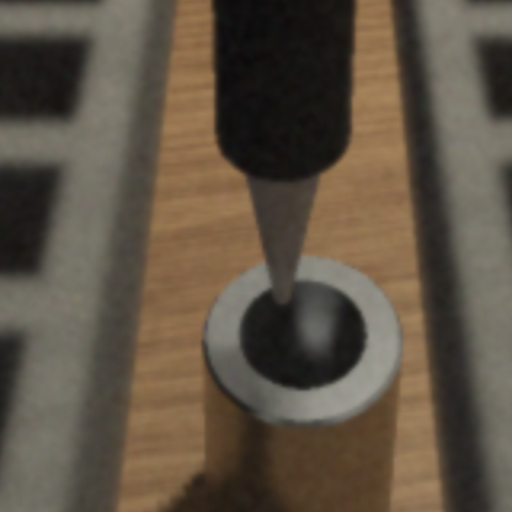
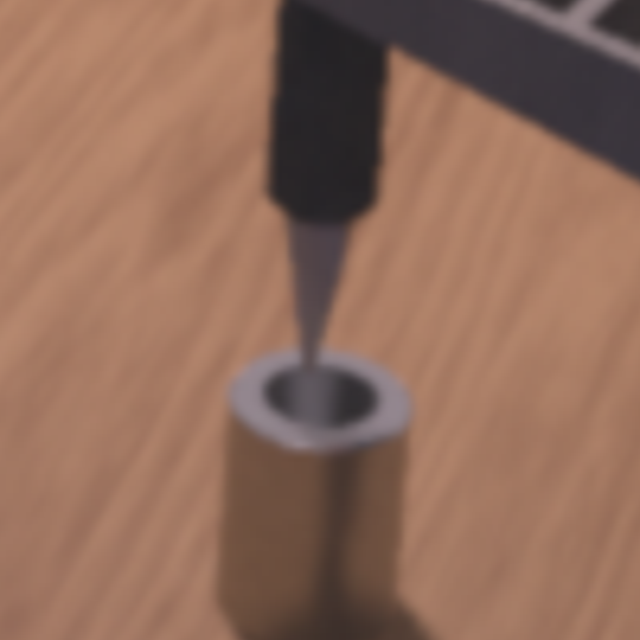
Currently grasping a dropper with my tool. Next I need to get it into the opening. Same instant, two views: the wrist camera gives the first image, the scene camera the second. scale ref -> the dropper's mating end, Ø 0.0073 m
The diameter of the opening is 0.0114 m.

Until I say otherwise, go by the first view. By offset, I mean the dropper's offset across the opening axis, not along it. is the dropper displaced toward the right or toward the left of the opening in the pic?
toward the left
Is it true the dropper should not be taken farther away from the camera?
Yes
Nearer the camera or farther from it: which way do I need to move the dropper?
Nearer the camera.
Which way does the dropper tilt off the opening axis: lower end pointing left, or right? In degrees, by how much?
0°
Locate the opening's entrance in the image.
x=303, y=332
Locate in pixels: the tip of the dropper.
x=282, y=297
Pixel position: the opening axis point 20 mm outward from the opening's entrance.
x=307, y=164
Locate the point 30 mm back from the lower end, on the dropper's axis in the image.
x=284, y=25
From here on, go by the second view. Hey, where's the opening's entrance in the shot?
x=320, y=395
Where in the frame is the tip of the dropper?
x=308, y=369
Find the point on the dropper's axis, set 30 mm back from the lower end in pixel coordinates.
x=329, y=92
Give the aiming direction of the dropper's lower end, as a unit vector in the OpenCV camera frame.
[-0.04, 0.94, 0.34]
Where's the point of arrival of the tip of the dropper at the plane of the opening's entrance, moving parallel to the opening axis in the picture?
x=306, y=402
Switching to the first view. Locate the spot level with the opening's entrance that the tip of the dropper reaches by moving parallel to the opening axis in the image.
x=281, y=326
